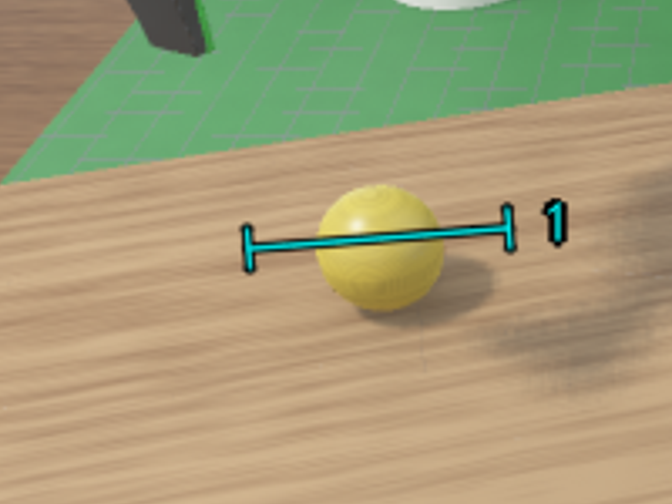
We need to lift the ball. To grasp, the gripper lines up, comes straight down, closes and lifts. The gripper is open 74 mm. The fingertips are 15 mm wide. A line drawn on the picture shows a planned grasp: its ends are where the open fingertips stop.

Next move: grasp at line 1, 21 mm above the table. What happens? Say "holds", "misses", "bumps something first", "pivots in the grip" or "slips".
holds
